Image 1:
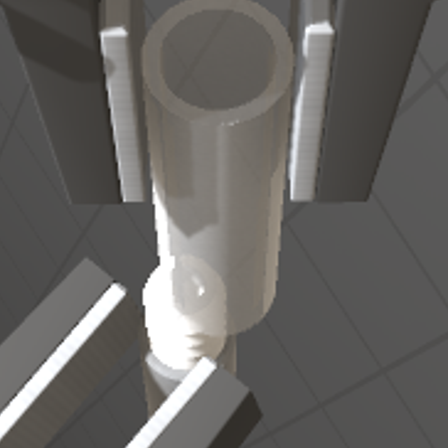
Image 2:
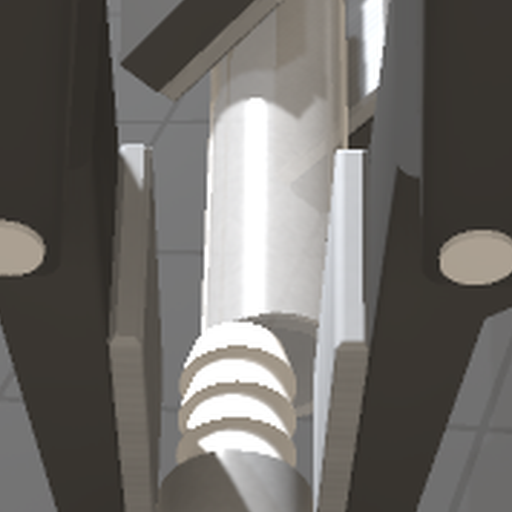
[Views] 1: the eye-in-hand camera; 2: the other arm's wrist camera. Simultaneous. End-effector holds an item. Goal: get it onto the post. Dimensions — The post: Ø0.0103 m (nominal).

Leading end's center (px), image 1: [219, 284]
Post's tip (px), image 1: [184, 284]
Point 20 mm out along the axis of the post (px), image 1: [179, 210]
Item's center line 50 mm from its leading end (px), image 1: [217, 59]
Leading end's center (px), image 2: [276, 370]
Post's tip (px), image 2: [238, 354]
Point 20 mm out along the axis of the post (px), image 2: [242, 199]
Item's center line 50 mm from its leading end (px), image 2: [279, 17]
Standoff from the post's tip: 1 mm
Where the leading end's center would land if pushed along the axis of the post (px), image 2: [276, 375]
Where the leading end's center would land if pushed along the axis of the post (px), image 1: [219, 286]
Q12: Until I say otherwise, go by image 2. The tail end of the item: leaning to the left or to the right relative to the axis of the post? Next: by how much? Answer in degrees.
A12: 0.0 degrees
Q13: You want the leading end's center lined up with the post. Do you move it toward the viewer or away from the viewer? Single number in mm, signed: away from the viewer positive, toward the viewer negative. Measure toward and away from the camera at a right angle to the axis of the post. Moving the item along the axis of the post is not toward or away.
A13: -3
